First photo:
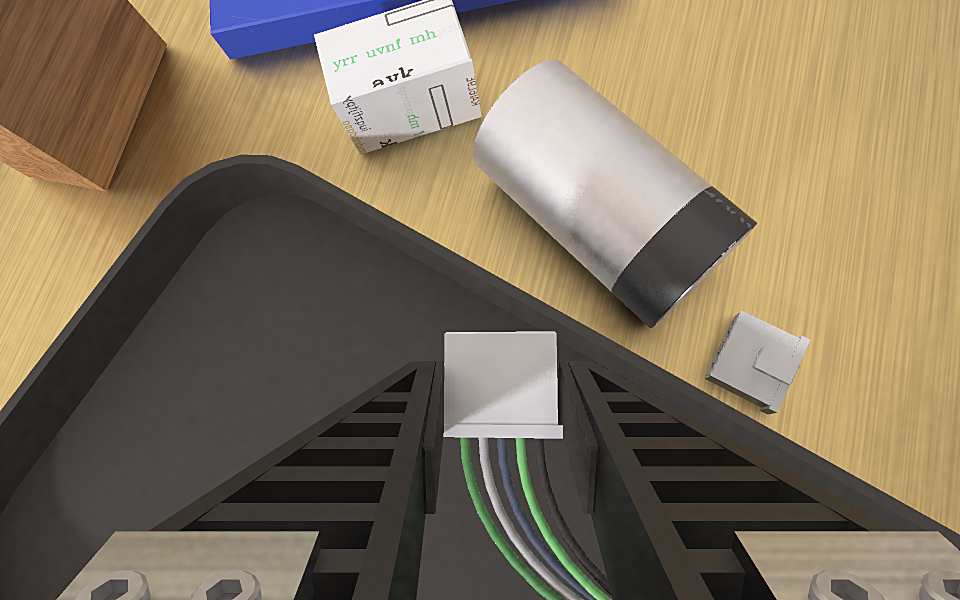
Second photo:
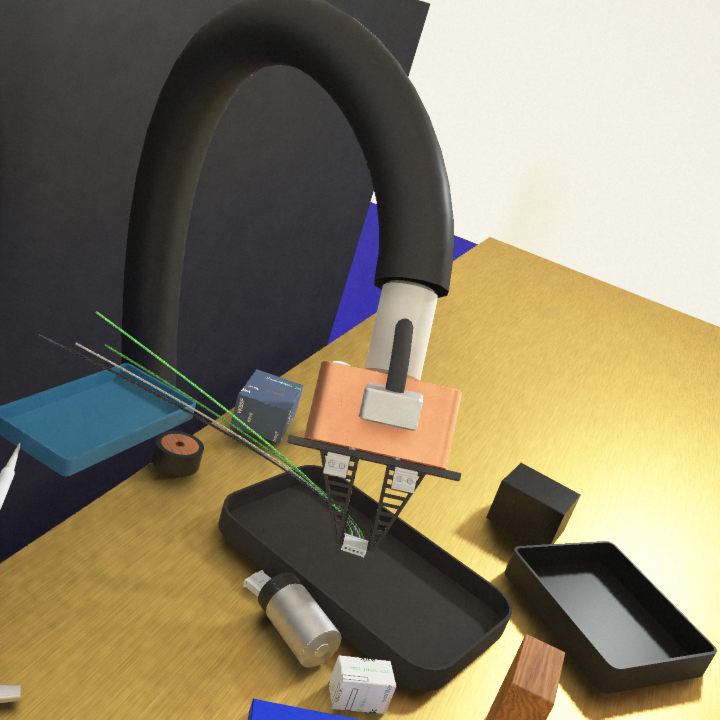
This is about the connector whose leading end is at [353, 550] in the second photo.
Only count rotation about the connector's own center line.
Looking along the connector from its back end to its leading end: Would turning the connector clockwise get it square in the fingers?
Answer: yes

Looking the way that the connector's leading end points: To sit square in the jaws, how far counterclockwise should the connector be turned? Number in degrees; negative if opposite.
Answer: -6

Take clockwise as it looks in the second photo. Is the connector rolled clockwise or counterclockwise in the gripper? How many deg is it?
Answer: 6° clockwise

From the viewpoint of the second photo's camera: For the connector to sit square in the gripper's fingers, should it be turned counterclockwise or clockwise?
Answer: counterclockwise
